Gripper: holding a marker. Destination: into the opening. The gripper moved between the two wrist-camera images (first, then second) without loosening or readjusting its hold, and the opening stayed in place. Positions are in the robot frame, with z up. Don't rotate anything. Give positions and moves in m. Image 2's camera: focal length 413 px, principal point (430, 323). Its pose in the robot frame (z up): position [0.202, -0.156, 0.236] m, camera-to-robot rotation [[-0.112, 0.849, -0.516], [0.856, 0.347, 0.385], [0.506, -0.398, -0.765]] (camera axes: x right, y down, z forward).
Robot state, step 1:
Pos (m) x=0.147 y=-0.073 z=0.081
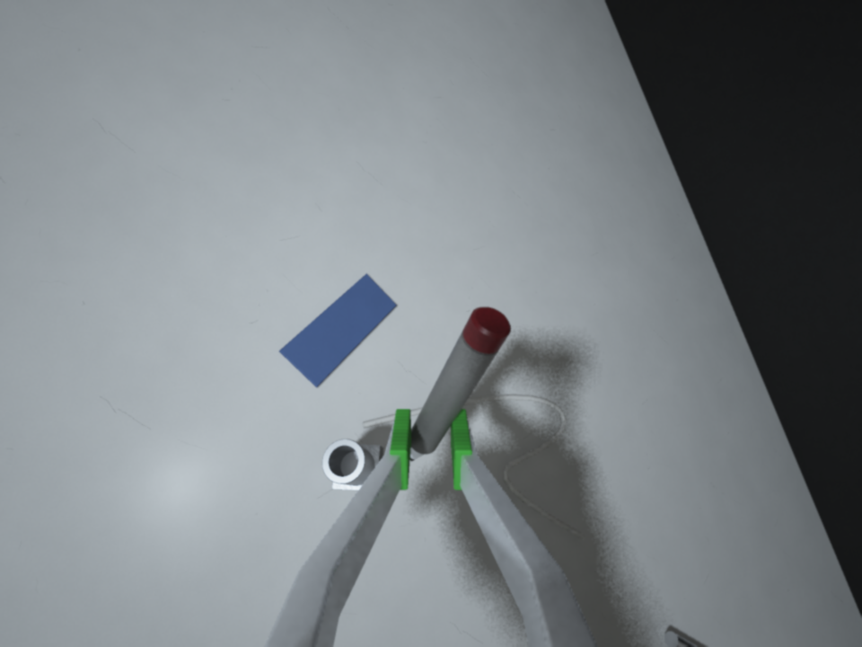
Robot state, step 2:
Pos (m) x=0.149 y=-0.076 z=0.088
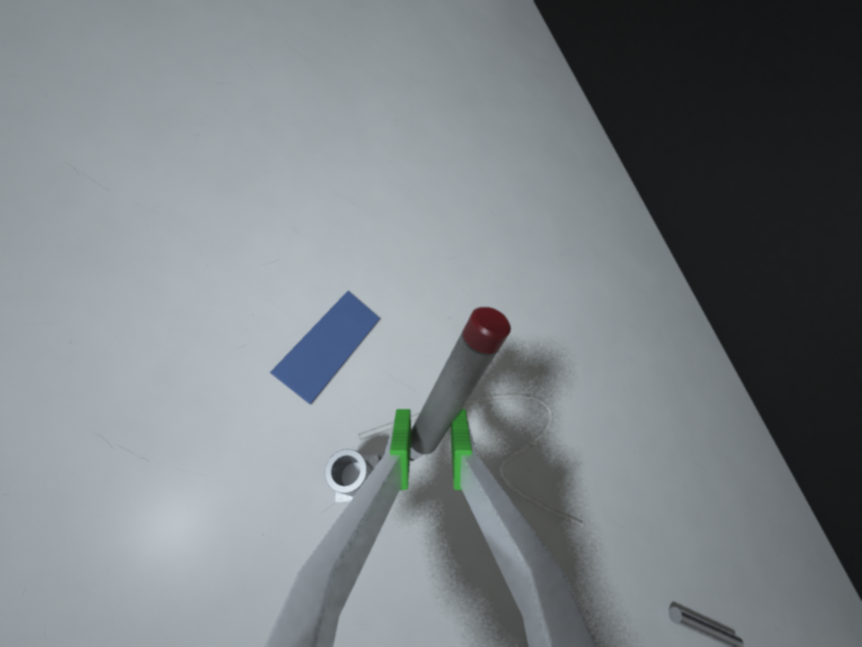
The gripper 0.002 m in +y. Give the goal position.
x=0.149 y=-0.074 z=0.088
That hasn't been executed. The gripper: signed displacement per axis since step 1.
x=0.002 y=-0.003 z=0.007
